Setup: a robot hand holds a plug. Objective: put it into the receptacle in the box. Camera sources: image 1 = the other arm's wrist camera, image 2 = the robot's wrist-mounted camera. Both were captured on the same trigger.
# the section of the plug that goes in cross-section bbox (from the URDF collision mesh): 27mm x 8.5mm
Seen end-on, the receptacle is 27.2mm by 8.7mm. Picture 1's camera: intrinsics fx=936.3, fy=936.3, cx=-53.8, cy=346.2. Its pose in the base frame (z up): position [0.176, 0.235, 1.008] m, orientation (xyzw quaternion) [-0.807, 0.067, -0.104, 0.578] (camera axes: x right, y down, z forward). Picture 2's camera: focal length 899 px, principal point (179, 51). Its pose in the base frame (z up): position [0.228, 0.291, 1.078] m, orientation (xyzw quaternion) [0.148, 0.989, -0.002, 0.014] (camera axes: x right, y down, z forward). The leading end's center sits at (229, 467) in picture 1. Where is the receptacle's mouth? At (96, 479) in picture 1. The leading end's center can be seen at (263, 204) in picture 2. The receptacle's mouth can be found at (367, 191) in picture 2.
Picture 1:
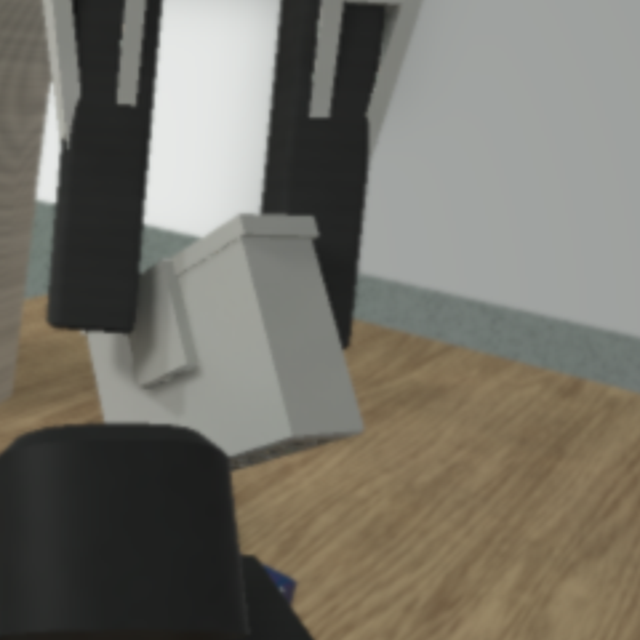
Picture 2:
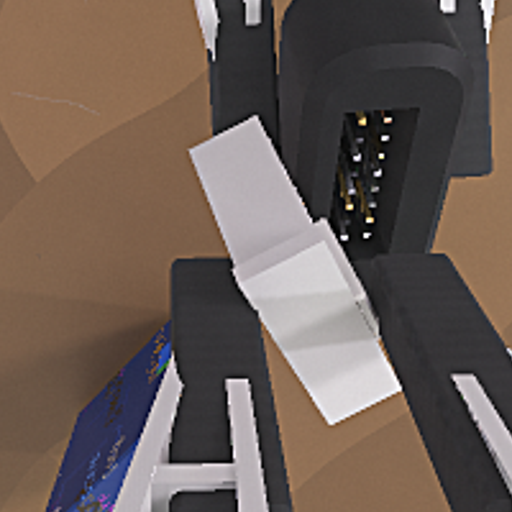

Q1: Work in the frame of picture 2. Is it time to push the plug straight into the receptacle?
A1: No. Tilt the plug's back end 9.8 degrees left and 2.9 degrees away from the camera, pivoting on its leading end. Turn it 22.7 degrees clockwise, as seen from its back end. Move the plug 13 mm right and 4 mm away from the camera. Then slide it straight in.
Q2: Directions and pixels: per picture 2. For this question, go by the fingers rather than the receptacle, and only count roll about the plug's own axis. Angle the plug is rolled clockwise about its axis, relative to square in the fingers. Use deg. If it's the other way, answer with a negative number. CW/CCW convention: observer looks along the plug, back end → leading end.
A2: -23.3
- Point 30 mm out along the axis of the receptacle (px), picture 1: (80, 214)
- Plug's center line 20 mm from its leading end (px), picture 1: (185, 279)
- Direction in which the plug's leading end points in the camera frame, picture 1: [0.15, 0.95, -0.27]
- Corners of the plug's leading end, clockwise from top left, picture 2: (188, 148), (255, 113), (328, 252), (269, 281)
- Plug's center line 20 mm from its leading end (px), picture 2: (324, 335)
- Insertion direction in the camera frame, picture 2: [-0.09, -0.63, 0.77]
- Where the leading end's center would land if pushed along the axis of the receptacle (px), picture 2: (261, 196)
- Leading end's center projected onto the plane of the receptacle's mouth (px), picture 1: (230, 478)
